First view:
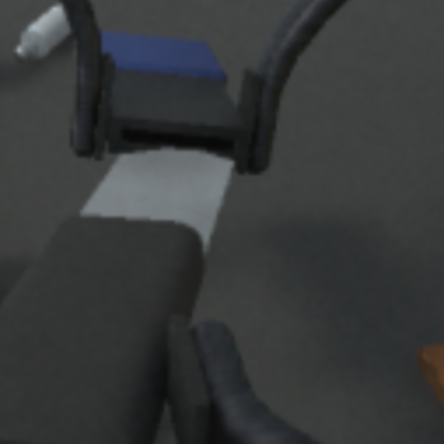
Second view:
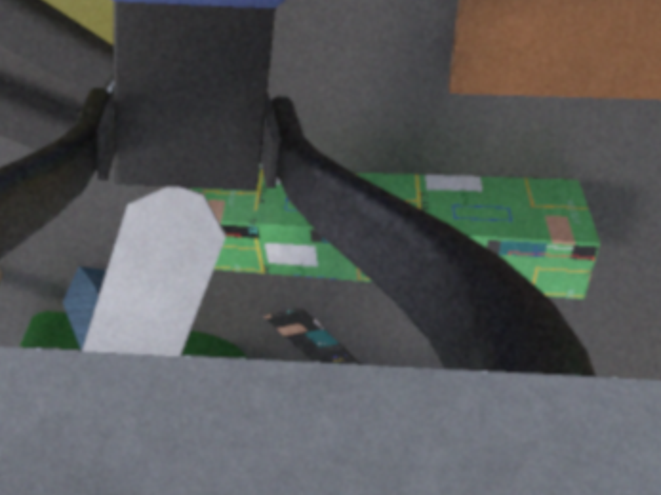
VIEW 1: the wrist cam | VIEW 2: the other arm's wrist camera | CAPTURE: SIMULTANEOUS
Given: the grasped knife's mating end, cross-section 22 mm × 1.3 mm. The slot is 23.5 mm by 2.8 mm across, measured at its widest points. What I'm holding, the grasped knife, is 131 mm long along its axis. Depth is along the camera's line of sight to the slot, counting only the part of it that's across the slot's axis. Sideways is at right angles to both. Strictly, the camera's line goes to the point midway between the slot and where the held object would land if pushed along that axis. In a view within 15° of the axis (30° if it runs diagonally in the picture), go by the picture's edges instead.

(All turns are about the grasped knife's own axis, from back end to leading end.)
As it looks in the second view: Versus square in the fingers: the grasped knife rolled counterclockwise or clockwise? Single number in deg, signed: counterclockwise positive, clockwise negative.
0
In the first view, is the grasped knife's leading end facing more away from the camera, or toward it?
Away
